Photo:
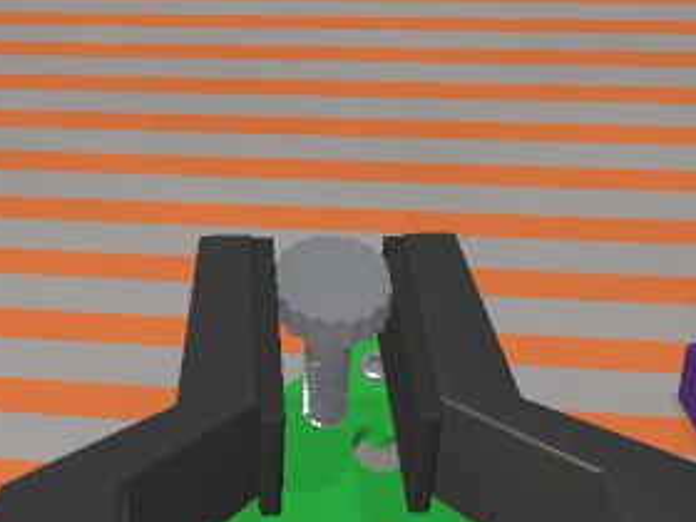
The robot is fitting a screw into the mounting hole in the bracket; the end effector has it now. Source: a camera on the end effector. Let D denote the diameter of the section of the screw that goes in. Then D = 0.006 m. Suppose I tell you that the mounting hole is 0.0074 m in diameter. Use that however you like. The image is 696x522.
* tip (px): [324, 409]
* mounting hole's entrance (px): [381, 446]
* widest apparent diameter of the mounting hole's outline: 58 px
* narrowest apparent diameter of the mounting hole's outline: 49 px
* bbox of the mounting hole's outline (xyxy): [352, 421, 409, 471]
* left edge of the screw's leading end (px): [301, 407]
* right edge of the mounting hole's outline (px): [409, 446]
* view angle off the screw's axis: 40°
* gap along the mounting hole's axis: 5.8 mm
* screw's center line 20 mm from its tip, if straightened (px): [319, 292]
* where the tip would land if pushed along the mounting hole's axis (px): [325, 440]
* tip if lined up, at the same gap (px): [381, 414]

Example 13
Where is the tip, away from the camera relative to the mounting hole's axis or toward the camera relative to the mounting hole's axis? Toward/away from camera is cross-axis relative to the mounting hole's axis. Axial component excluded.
away

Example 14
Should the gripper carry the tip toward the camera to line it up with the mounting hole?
yes

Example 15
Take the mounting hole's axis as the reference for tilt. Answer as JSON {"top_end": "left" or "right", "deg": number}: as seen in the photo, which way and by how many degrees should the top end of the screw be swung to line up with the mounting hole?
{"top_end": "left", "deg": 4}

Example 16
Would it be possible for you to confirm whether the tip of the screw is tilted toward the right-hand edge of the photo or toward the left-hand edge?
It is tilted toward the left-hand edge.
